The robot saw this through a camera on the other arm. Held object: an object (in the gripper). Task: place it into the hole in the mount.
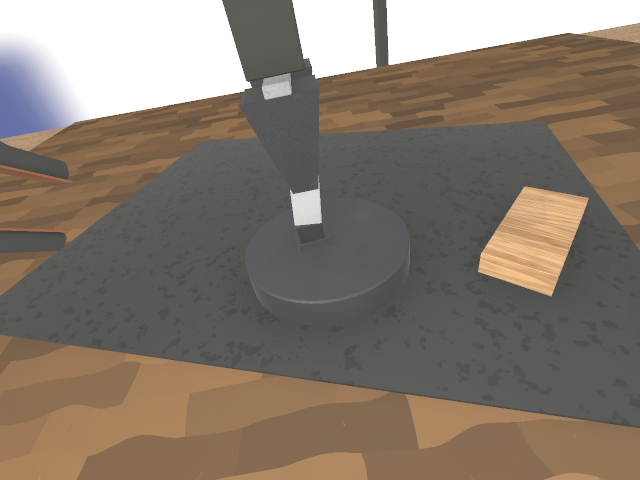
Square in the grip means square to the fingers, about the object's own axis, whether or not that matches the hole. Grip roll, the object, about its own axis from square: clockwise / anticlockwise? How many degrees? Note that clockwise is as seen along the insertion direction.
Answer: 0 deg

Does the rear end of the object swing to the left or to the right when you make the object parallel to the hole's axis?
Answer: Left

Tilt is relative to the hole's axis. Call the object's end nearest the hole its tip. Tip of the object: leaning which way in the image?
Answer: Left

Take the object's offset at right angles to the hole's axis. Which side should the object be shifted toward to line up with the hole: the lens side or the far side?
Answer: the far side

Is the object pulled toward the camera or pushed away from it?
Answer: pulled

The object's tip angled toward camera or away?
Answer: away

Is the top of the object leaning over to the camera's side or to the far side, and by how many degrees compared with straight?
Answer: To the camera's side, 5 degrees.
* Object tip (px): (307, 216)
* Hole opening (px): (311, 232)
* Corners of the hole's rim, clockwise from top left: (296, 229), (321, 222), (328, 236), (301, 244)
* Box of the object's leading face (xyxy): [293, 207, 322, 225]
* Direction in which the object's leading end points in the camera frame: [0.04, 0.76, 0.65]
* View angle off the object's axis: 53 deg
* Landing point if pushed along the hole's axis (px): (311, 236)
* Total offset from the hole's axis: 4.3 mm
